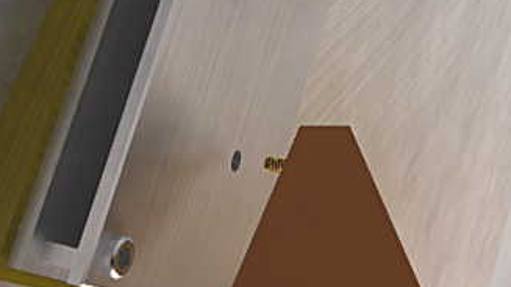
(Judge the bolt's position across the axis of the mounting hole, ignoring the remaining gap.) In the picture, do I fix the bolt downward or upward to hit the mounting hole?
Fix it downward in the picture.
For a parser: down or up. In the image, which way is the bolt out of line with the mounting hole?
up
